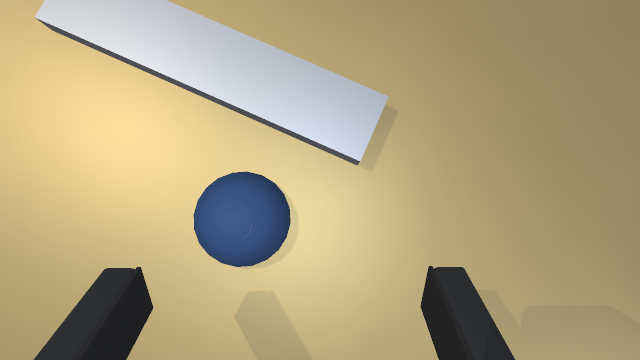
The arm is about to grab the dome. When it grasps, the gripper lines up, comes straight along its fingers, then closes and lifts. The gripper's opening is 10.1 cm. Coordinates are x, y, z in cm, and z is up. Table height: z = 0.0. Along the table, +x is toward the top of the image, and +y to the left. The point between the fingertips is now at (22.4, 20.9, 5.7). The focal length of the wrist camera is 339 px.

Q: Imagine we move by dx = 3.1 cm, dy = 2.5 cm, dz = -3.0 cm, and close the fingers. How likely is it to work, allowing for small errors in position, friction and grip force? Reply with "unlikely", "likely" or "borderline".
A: unlikely

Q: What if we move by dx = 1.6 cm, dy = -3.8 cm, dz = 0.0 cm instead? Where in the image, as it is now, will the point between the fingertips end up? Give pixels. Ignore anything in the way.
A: (388, 242)

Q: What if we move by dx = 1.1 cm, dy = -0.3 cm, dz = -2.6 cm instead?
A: (297, 249)

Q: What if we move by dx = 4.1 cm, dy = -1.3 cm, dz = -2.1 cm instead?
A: (321, 182)

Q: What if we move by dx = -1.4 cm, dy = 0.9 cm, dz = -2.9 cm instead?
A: (272, 306)

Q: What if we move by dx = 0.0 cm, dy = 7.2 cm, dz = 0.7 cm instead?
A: (73, 291)
